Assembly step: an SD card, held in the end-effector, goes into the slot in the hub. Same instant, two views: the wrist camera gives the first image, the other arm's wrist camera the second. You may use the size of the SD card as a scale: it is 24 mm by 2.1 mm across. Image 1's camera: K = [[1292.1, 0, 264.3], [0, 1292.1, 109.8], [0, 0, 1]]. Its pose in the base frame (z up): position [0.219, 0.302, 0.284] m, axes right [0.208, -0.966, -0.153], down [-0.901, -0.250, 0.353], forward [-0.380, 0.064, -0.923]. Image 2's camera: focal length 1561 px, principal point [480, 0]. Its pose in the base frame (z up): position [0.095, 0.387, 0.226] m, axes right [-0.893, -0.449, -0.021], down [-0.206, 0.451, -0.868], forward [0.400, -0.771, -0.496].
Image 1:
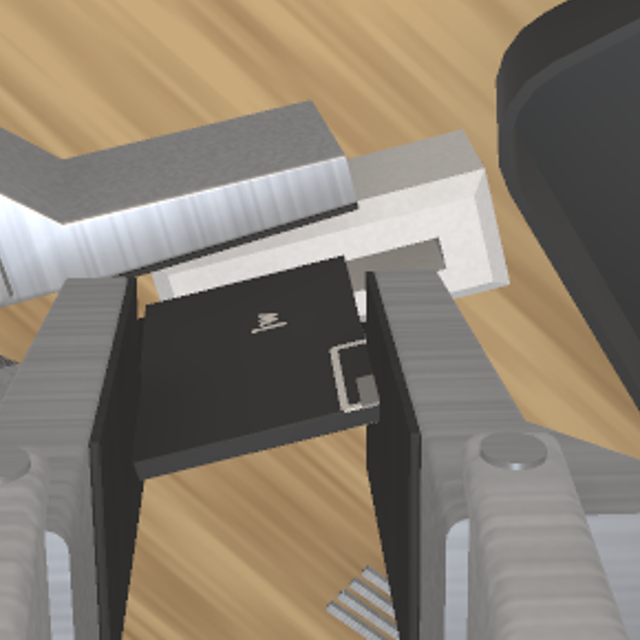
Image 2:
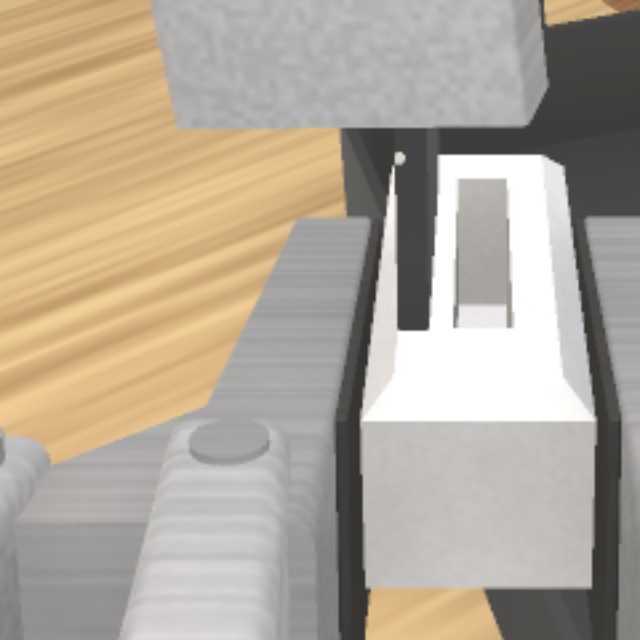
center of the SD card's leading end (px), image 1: [246, 287]
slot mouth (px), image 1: [337, 280]
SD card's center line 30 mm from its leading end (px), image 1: [257, 431]
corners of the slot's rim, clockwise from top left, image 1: [228, 291], [439, 237], [446, 268], [238, 322]
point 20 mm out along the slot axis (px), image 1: [356, 364]
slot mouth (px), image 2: [482, 245]
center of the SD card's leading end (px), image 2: [420, 249]
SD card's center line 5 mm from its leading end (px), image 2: [419, 188]
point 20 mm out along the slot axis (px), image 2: [482, 14]
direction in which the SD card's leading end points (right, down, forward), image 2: [0.00, 0.95, 0.31]
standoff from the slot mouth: 5.1 mm
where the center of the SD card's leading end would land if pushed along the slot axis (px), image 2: [421, 309]
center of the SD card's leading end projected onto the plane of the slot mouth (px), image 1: [245, 268]

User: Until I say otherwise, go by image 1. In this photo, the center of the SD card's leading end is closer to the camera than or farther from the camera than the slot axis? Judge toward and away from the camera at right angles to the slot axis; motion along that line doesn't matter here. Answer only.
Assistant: closer

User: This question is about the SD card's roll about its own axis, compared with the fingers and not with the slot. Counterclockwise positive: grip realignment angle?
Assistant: -13°

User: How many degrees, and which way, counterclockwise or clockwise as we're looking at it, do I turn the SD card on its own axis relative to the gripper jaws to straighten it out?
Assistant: 13 degrees clockwise

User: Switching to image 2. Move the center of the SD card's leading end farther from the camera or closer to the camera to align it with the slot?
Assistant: farther
